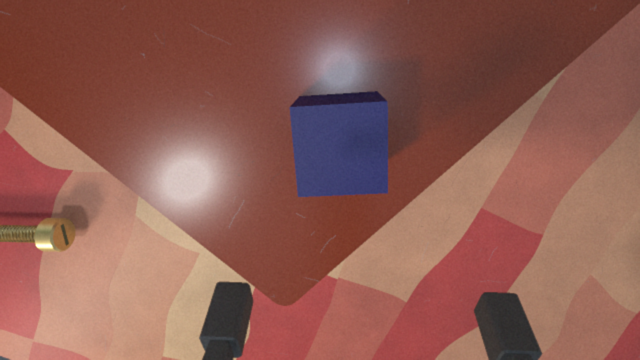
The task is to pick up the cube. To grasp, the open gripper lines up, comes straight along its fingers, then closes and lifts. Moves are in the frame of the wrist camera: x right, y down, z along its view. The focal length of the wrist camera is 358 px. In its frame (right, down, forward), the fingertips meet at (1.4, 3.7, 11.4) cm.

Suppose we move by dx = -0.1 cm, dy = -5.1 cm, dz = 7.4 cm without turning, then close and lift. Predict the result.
It's held firmly, and lifts cleanly.

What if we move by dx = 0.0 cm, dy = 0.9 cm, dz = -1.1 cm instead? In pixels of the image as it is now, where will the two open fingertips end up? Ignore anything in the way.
(245, 334) and (493, 345)
